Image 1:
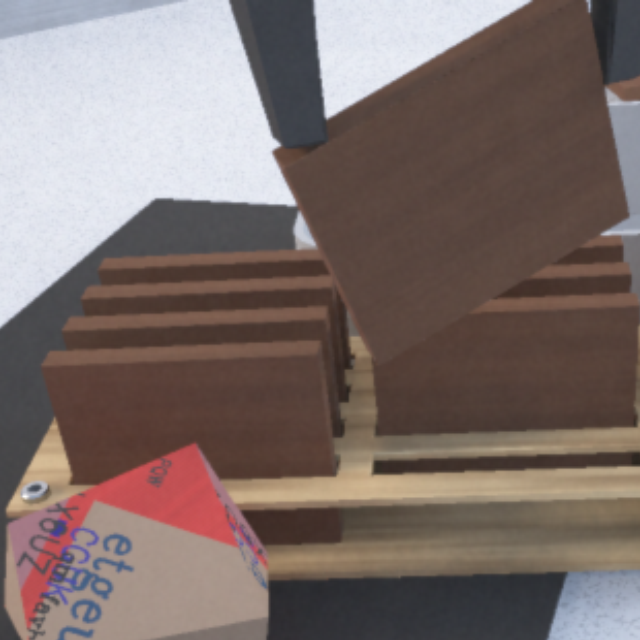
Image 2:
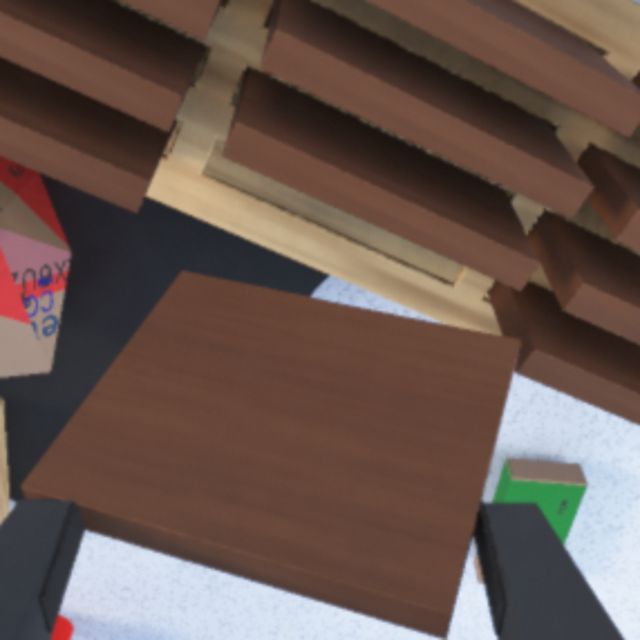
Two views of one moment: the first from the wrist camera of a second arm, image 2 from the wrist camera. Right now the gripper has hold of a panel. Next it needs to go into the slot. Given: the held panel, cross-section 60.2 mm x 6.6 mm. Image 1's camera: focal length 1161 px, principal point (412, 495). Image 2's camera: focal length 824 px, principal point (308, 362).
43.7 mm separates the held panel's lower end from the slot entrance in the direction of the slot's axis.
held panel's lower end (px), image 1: (497, 283)
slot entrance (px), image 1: (507, 459)
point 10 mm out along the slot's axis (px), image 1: (506, 422)
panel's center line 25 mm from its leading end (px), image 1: (466, 189)
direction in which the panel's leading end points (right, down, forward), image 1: [0.29, 0.57, 0.77]
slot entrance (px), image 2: (341, 216)
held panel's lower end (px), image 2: (342, 317)
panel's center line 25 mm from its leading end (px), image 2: (291, 419)
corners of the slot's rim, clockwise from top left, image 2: (216, 139), (474, 256), (454, 286), (201, 174)
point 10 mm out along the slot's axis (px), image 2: (342, 236)
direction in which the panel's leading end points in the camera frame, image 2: [0.34, -0.66, 0.67]
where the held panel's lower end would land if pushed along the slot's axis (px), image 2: (337, 214)
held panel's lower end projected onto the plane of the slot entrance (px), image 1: (502, 458)

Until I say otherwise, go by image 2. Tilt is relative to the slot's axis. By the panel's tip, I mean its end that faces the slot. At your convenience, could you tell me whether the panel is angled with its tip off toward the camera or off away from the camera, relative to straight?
Toward

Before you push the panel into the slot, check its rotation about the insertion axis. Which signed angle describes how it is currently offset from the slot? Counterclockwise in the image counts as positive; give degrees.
+25.4°

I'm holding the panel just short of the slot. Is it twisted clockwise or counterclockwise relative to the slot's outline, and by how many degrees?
Counterclockwise, 25.4 degrees.

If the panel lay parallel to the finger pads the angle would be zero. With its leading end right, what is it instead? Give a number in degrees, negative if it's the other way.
19.1

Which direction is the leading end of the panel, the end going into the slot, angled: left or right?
right

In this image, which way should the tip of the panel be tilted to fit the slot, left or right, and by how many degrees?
Left, 19.8 degrees

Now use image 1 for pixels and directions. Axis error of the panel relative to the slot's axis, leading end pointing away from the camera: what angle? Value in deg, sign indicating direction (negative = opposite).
17.9
